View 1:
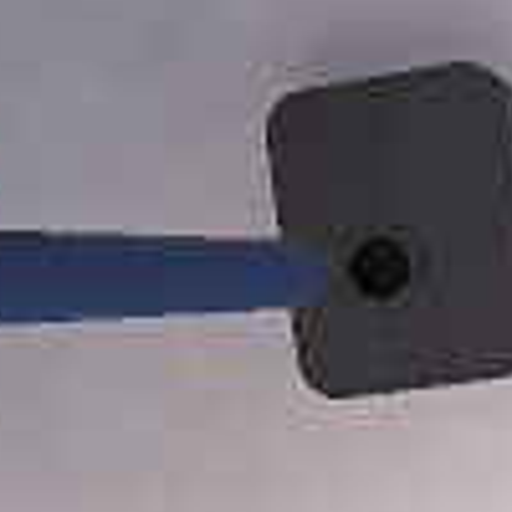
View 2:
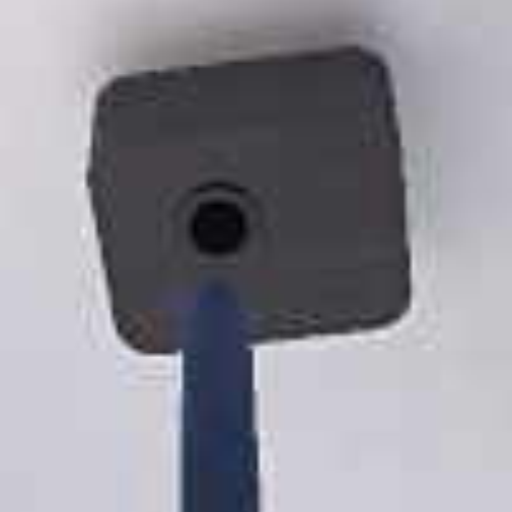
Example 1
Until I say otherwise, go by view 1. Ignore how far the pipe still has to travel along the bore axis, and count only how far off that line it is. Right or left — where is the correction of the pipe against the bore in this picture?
Right
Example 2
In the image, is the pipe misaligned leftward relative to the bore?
Yes
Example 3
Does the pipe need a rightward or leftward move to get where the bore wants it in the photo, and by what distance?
Rightward, 4.9 mm
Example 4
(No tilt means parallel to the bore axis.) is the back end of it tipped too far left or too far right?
left
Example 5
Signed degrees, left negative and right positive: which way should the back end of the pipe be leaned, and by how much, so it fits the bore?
+7°
